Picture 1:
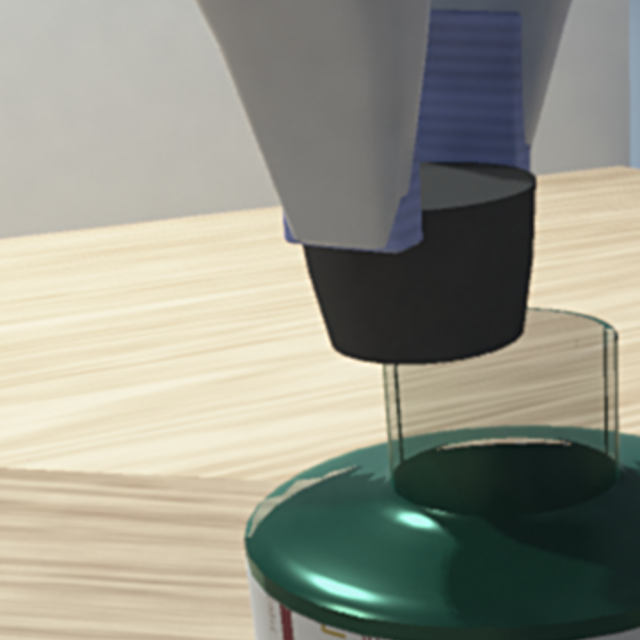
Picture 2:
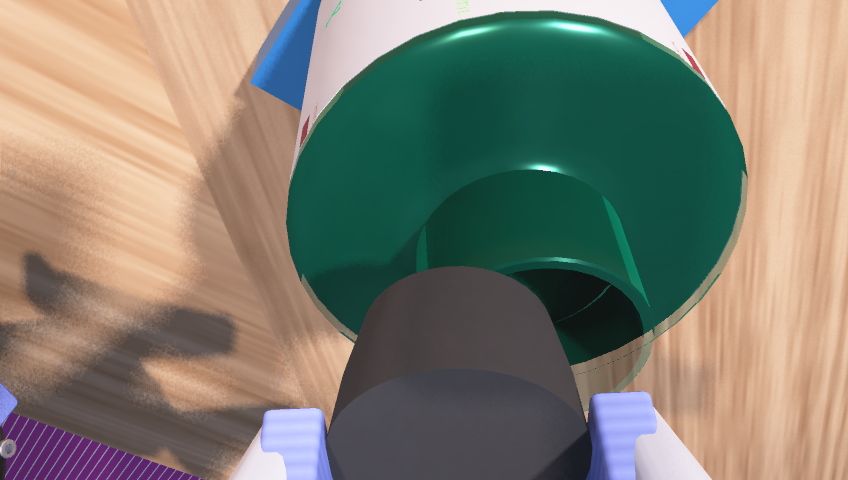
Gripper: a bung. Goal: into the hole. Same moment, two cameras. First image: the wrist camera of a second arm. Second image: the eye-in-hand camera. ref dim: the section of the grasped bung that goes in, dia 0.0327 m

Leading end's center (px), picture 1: x=428, y=334
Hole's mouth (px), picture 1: x=499, y=334
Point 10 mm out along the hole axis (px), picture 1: x=496, y=271
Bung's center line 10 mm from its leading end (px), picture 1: x=422, y=267
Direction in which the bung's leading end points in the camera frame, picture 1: [0.04, 0.91, 0.41]
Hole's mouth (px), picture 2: x=536, y=349
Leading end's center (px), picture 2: x=457, y=338
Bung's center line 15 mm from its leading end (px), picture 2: x=457, y=417
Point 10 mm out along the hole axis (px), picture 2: x=545, y=397
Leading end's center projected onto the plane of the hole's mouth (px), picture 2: x=456, y=324
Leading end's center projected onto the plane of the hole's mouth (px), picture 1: x=429, y=353
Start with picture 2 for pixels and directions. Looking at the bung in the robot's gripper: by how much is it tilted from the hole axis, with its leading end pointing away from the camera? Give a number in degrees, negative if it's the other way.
0
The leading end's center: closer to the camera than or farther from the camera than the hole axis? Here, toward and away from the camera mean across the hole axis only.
Closer
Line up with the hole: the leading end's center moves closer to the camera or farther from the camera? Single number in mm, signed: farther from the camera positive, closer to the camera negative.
7
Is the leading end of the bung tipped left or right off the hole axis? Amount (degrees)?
3° right
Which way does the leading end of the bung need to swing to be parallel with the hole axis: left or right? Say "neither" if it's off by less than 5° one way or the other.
neither
